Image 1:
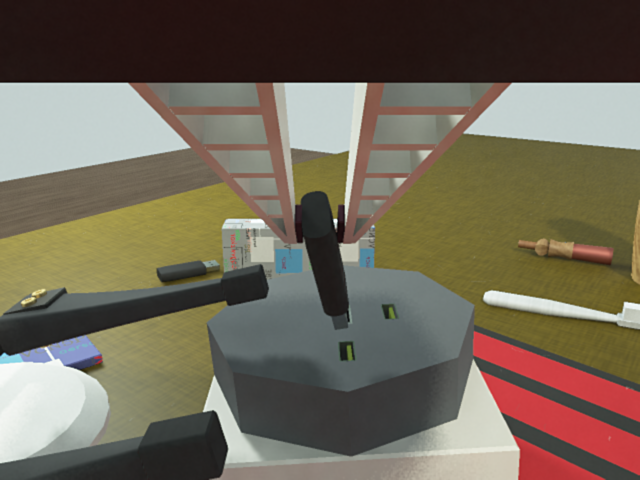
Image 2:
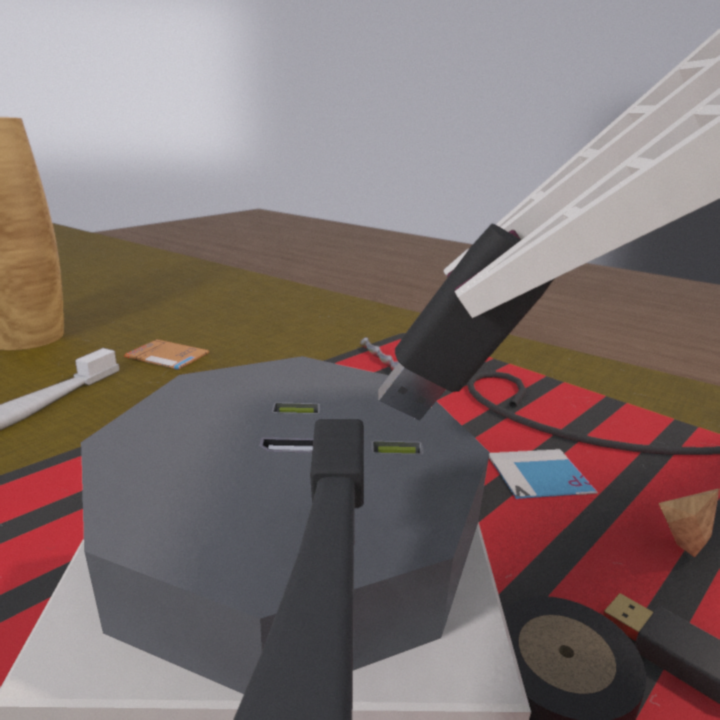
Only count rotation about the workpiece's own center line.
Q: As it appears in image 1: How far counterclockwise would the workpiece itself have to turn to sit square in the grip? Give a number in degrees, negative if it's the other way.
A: -4
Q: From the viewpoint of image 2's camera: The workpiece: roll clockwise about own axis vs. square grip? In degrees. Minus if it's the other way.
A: -4
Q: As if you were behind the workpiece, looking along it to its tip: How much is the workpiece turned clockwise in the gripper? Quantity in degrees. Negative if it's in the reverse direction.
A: -4
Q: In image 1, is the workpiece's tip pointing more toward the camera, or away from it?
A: away
